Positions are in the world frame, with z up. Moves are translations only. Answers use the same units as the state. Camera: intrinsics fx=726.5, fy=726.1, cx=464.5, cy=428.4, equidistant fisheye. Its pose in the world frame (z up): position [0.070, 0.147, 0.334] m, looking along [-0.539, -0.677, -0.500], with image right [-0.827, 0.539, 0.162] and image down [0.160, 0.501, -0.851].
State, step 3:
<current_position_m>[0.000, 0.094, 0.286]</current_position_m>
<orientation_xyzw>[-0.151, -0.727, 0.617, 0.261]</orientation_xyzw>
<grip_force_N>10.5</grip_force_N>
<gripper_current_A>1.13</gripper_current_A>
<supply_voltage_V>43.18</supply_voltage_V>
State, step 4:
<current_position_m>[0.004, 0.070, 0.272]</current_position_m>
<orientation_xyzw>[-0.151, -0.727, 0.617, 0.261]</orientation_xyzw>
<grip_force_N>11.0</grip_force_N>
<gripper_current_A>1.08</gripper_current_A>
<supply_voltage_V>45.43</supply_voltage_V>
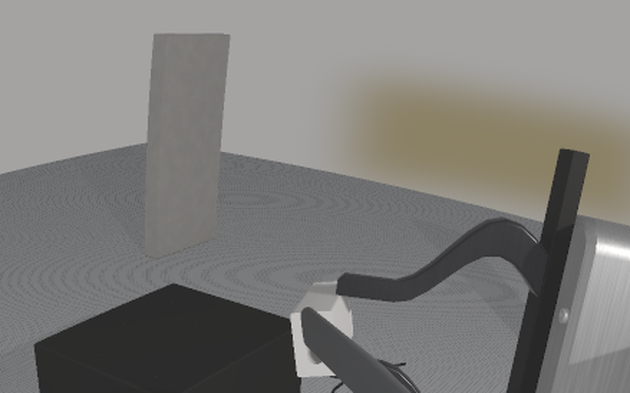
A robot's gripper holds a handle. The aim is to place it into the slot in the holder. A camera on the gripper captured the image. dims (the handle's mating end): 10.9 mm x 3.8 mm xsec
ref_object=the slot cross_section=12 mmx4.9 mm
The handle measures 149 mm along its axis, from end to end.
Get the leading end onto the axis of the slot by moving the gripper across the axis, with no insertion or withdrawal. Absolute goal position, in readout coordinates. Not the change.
[0.003, 0.072, 0.263]
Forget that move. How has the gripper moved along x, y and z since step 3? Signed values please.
[0.004, -0.024, -0.014]
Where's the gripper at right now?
[0.004, 0.070, 0.272]
